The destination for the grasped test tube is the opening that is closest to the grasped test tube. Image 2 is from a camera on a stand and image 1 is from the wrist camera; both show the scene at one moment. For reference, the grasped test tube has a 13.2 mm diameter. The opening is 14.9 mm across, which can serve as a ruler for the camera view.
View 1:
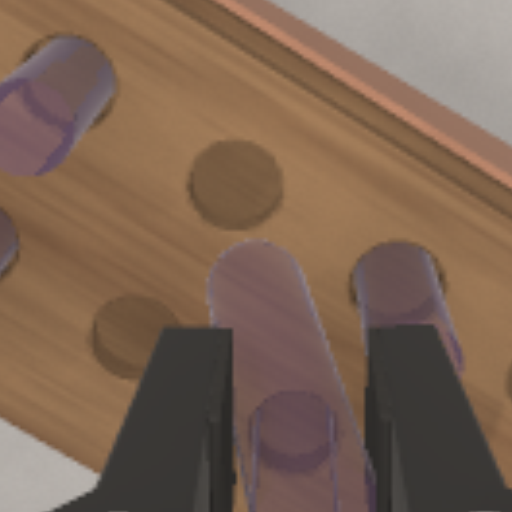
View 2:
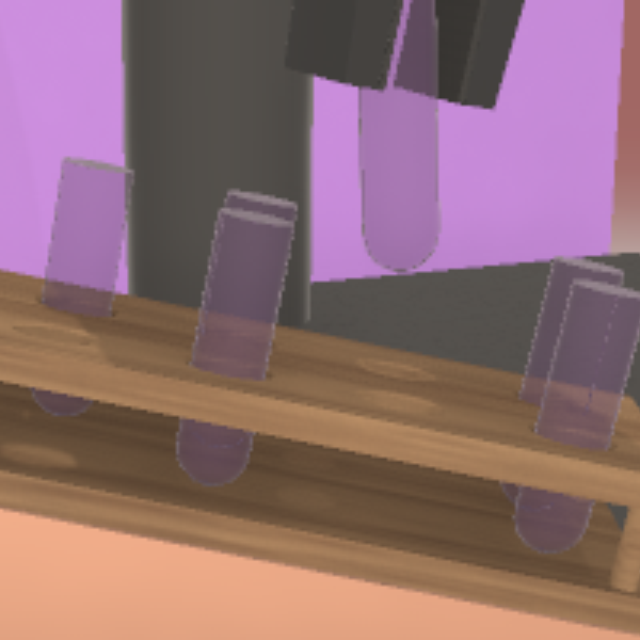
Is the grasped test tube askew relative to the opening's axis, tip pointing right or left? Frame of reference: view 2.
Right
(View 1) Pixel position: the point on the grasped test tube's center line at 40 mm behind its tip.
(305, 469)
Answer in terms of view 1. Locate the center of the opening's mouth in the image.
(235, 188)
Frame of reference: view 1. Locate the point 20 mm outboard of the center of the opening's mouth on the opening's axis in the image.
(227, 233)
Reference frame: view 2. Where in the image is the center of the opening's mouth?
(400, 402)
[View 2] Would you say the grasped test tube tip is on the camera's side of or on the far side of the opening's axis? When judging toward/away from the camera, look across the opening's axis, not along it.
Far side
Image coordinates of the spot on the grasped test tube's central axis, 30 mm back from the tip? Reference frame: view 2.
(397, 85)
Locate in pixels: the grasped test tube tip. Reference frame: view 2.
(401, 270)
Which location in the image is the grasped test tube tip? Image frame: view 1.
(249, 264)
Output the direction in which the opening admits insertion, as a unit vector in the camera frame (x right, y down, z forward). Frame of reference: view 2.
[-0.19, 0.90, 0.39]
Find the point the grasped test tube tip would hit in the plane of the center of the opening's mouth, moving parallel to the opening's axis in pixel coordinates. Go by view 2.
(374, 395)
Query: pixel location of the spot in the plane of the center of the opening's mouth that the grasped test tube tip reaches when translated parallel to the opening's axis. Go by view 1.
(255, 211)
